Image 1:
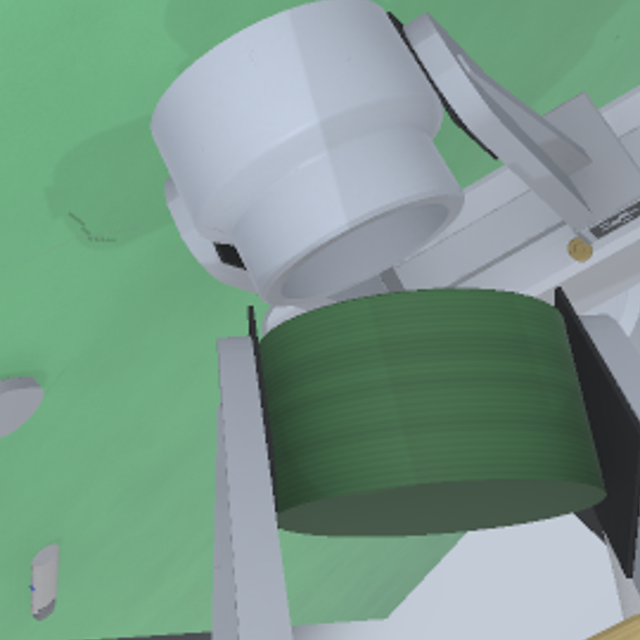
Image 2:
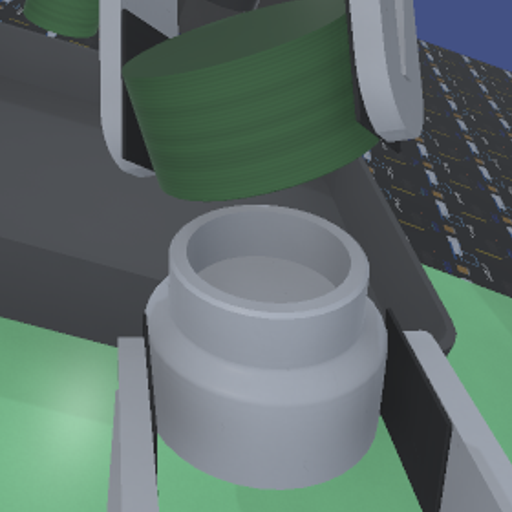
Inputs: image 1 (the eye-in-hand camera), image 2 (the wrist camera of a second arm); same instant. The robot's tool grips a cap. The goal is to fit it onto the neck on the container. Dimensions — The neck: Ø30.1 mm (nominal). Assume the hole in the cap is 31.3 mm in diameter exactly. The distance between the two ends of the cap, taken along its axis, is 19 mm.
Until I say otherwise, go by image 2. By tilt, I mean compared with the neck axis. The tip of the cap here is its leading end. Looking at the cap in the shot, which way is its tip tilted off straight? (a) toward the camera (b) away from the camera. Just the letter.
a
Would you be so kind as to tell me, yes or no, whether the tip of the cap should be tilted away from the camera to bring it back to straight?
Yes
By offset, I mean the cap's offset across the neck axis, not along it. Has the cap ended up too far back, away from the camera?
Yes
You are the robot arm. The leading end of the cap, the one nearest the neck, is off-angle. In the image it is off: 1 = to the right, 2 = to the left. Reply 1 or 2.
1
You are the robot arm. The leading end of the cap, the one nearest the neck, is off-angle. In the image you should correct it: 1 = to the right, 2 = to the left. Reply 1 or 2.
2
